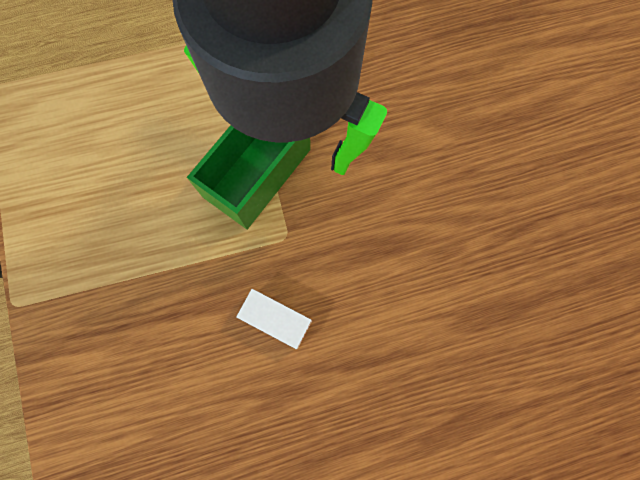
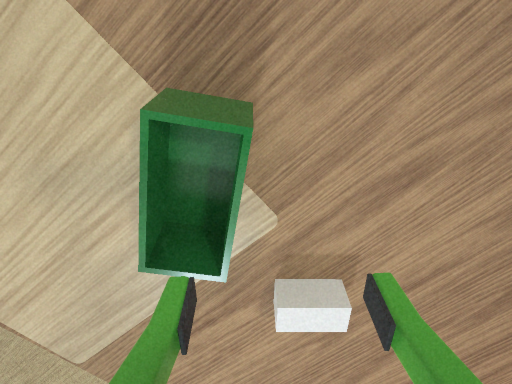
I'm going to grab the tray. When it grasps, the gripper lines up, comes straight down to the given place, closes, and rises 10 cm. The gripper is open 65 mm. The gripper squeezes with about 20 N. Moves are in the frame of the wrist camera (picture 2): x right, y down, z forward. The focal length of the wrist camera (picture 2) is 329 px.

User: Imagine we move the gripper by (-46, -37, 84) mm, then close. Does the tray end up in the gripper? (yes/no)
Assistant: yes
